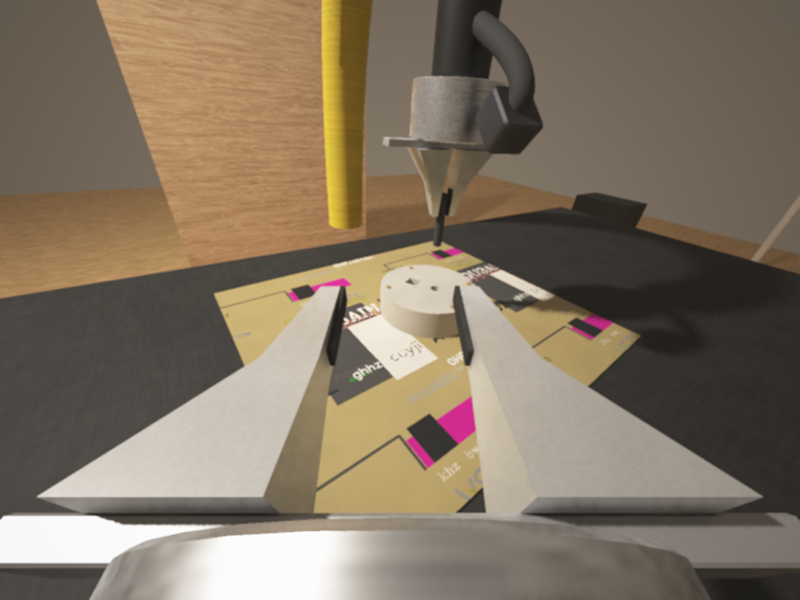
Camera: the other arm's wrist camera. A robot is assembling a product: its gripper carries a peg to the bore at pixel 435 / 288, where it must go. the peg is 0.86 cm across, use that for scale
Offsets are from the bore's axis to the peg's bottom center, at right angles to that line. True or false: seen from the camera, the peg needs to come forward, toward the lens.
True

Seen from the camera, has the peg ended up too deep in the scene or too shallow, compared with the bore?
Too deep

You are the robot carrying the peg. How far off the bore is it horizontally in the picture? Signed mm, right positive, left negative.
-5 mm

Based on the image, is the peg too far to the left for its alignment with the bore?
Yes

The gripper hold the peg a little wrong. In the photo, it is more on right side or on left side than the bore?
Left side
